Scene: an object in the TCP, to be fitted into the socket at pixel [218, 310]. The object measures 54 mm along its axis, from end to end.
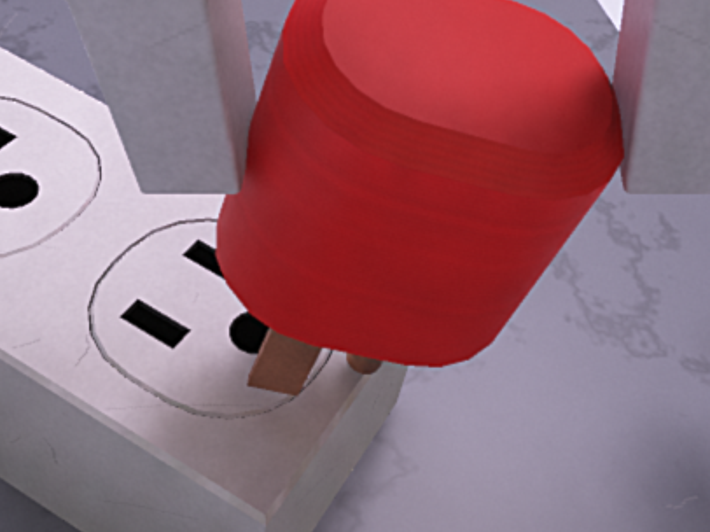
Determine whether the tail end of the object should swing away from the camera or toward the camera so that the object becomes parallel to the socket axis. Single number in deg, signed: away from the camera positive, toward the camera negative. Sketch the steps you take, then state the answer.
Tip at (318, 350)
50 mm back along its center line: (458, 82)
If it were straight, that would be at (388, 43)
The difference has a component of 21.3 px toward the camera
At about 6.47 px/mm, that's 21.3 / 6.47 = 3.3 mm
Its tail end leans asin(3.3 / 50) = 4° that way, so its tip points away from the camera
Answer: +4

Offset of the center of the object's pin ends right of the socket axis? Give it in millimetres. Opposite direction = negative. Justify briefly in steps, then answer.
Tip at (318, 350), socket at (218, 310)
Gap along the axis ≈ 2.2 mm
Pushed straight in, it lands at (316, 360)
Its miss has a component of 104.9 px right
Scale that way ≈ 7.79 px/mm
Offset = 104.9 / 7.79 = 13.5 mm
Answer: +13.5

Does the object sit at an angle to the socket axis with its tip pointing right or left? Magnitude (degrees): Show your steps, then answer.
Tip at (318, 350)
50 mm back along its center line: (458, 82)
If it were straight, that would be at (388, 43)
The difference has a component of 73.0 px right
At about 10.35 px/mm, that's 73.0 / 10.35 = 7.1 mm
Its tail end leans asin(7.1 / 50) = 8° that way, so its tip points left
Answer: left, 8°

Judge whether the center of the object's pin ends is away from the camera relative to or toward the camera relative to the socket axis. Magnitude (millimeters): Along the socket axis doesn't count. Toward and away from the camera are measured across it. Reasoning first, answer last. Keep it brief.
Tip at (318, 350), socket at (218, 310)
Gap along the axis ≈ 2.2 mm
Pushed straight in, it lands at (316, 360)
Its miss has a component of 35.9 px toward the camera
Scale that way ≈ 6.42 px/mm
Offset = 35.9 / 6.42 = 5.6 mm
Answer: toward, 5.6 mm

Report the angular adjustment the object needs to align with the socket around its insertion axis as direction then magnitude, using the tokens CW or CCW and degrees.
CW 27

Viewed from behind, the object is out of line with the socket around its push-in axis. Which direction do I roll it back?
Clockwise
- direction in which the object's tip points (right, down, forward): [-0.34, 0.67, 0.66]
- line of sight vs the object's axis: 34°
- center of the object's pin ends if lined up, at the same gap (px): (219, 299)
